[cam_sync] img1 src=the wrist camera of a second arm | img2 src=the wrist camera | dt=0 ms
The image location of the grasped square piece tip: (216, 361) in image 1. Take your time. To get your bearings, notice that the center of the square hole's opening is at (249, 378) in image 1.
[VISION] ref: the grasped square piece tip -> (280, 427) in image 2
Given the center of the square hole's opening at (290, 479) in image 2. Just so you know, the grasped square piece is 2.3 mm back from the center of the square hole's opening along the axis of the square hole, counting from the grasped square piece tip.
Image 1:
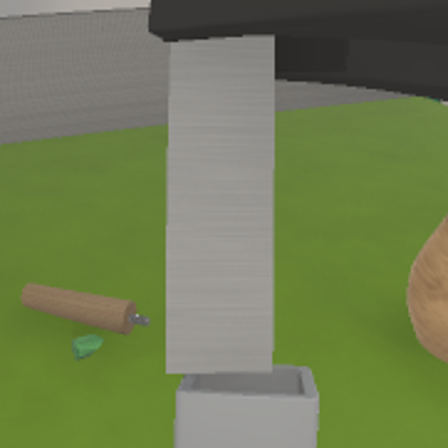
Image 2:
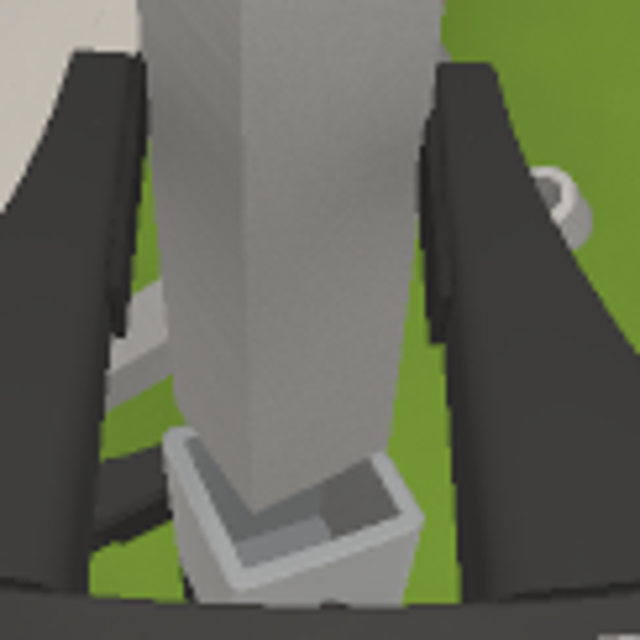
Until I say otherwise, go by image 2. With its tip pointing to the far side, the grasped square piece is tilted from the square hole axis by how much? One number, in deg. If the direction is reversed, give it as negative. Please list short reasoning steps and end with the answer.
Tip at (280, 427)
50 mm back along its center line: (282, 153)
If it were straight, that would be at (288, 172)
The difference has a component of 18.5 px to the far side
At about 9.42 px/mm, that's 18.5 / 9.42 = 2.0 mm
Its back end leans asin(2.0 / 50) = 2° that way, so its tip points to the near side
So: -2

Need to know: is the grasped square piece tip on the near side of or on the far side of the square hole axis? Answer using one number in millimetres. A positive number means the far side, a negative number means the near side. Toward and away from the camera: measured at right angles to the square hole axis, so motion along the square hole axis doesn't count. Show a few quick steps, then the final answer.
Image 2: tip at (280, 427), square hole at (290, 479)
Image 1: tip at (216, 361), square hole at (249, 378)
Let g be the gap along the axis, d the offset away from image 2's camera, and s the offset to the right in image 2
s ≈ -1.3 mm
In image 2 it looks 6.0 mm out along the axis: 0.39 g + 0.92 d + 0.01 s = 6.0
In image 1 it looks 2.5 mm out along the axis: 0.97 g + 0.11 d + 0.23 s = 2.5
Solving: g = 2.3 mm, d = 5.6 mm
So: 5.6

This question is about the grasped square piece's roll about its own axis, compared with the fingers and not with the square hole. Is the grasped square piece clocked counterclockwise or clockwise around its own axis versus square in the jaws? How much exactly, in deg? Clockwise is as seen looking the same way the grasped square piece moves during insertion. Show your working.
Across its tip, its midline runs from (212, 458) to (345, 395)
Square in the fingers, that would run from (202, 424) to (357, 427)
So it's rolled about 32° counterclockwise
So: counterclockwise, 32°

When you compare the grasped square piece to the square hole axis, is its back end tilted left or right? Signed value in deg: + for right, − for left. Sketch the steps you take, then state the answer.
Tip at (280, 427)
50 mm back along its center line: (282, 153)
If it were straight, that would be at (288, 172)
The difference has a component of 7.0 px left
At about 12.52 px/mm, that's 7.0 / 12.52 = 0.6 mm
Its back end leans asin(0.6 / 50) = 1° that way, so its tip points right
So: -1

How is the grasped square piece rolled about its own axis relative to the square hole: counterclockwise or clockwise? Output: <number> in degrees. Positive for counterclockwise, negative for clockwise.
8

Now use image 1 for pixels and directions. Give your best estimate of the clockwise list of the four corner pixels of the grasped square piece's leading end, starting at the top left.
(166, 351), (258, 350), (272, 371), (166, 373)

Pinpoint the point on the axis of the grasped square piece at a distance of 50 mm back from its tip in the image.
(218, 61)

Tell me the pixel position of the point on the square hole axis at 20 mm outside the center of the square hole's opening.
(254, 257)

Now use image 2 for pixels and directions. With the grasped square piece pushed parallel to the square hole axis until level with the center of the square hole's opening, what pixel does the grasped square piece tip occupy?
(280, 435)

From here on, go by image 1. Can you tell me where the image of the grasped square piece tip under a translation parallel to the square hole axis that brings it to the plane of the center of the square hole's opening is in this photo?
(215, 374)

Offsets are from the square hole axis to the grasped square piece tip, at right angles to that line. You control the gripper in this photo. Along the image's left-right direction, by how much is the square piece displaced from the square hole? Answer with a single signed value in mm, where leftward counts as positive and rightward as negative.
+5.5 mm
